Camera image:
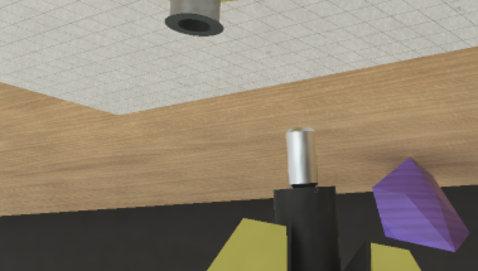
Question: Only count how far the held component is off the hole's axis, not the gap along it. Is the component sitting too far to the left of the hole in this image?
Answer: No

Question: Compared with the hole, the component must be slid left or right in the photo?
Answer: Left

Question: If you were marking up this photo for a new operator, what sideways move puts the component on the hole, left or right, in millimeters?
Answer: Left, 19.7 mm

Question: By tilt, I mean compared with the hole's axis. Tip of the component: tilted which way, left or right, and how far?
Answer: 8° to the left

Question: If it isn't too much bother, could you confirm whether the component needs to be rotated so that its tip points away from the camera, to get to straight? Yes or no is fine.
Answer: Yes

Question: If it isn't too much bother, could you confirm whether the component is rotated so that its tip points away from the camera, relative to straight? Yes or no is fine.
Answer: No

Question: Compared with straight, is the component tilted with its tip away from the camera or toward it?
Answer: It's tilted with its tip toward the camera.

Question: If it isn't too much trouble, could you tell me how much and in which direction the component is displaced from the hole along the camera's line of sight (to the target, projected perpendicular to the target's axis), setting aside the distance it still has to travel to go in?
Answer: 4.3 mm away from the camera

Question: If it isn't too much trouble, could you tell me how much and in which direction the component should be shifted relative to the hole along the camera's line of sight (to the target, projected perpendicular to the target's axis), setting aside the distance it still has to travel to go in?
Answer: 4.3 mm toward the camera
